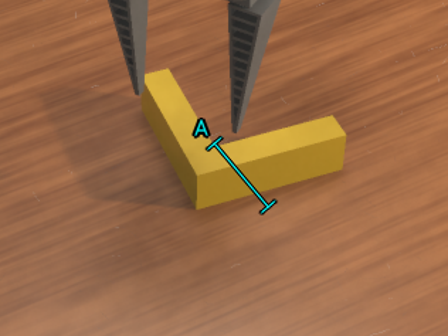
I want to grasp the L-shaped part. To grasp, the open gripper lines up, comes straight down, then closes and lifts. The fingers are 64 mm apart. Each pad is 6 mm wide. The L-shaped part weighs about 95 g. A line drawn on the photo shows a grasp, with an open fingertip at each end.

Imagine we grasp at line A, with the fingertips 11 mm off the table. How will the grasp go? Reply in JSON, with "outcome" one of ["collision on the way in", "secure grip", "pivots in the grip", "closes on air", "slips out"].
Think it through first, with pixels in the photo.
Open fingertips: [214, 143] and [268, 206]
Way in: clear.
The fingers overlap it by 19 mm from their tips.
Width at the pads: 20 mm
Once gripped, the pads press on it about 5° from head-on.
Weight: about 95 g
Center of mass: [225, 146], 23 mm horizontally from the middle of where it's gripped
The pads can hold that.
Answer: {"outcome": "secure grip"}
